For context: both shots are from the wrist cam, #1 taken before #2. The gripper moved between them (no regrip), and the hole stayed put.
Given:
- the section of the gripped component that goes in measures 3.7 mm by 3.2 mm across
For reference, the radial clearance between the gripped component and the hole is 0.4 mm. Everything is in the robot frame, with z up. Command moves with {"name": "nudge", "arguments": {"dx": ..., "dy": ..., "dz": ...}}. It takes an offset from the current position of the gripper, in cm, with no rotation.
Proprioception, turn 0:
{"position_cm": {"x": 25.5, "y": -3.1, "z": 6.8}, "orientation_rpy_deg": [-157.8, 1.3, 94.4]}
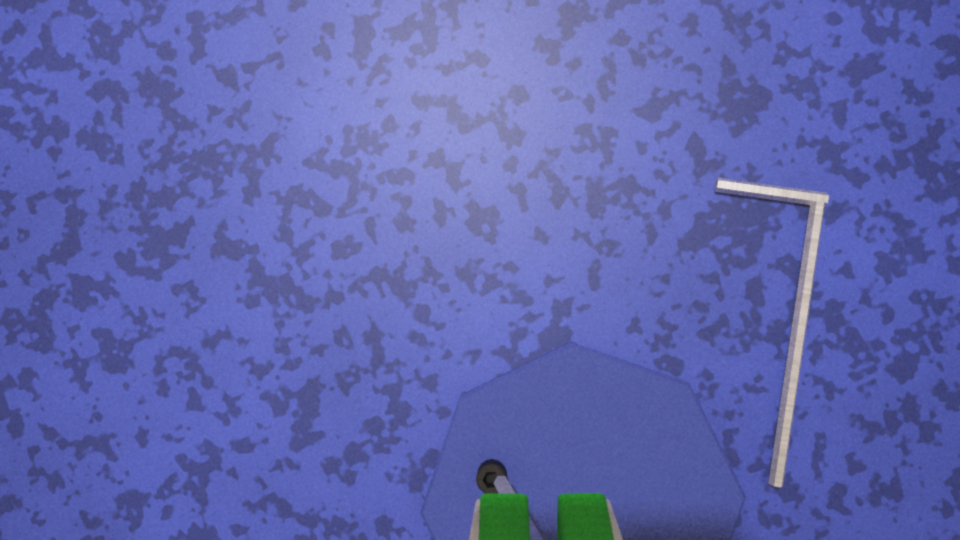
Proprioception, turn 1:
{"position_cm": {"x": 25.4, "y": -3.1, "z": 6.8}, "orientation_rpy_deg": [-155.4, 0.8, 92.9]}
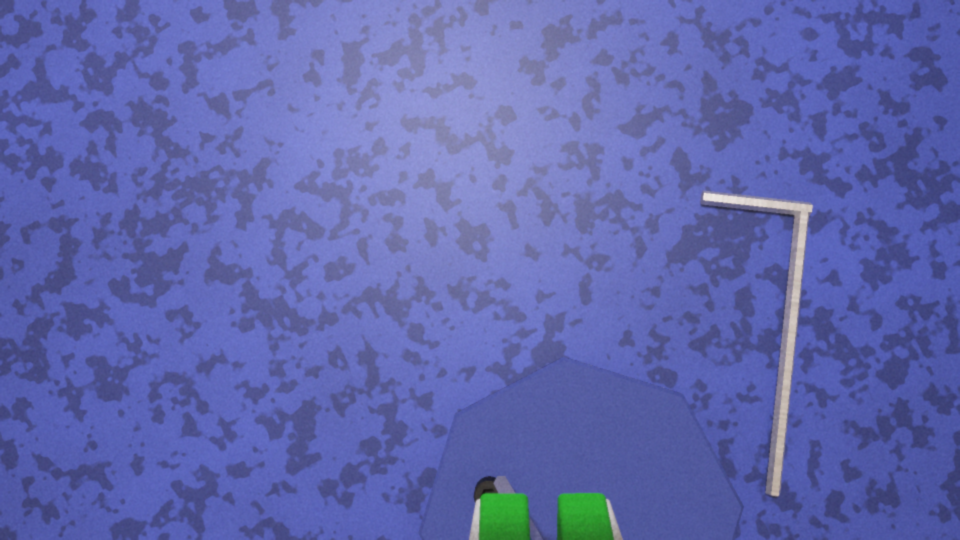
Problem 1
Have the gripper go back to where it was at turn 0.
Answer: {"name": "nudge", "arguments": {"dx": 0.1, "dy": 0.0, "dz": 0.0}}
